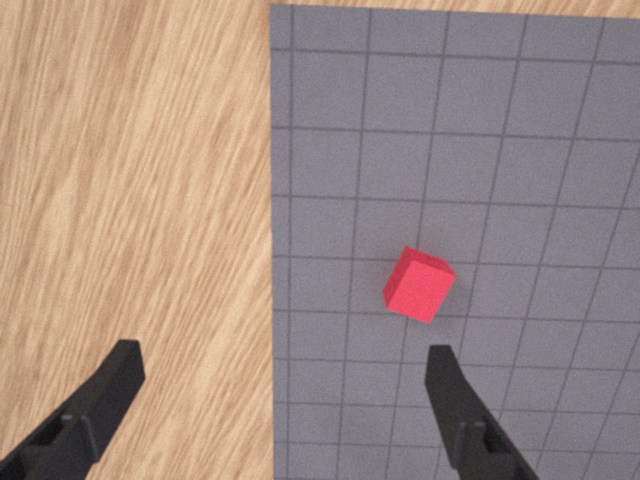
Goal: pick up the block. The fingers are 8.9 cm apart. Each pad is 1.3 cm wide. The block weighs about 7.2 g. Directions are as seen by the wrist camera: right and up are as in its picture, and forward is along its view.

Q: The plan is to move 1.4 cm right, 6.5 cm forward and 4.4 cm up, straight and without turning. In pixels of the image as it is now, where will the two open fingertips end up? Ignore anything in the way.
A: [230, 226] and [420, 230]

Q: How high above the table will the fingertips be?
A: -0.9 cm

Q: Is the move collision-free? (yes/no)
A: no
